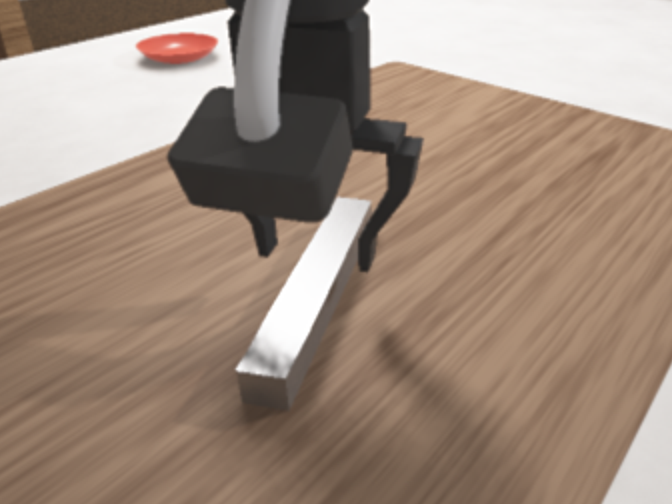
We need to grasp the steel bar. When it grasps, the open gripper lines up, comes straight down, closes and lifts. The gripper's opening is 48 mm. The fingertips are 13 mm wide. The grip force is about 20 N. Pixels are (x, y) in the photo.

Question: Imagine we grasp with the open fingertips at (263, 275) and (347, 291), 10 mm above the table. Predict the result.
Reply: It's held firmly, and lifts cleanly.
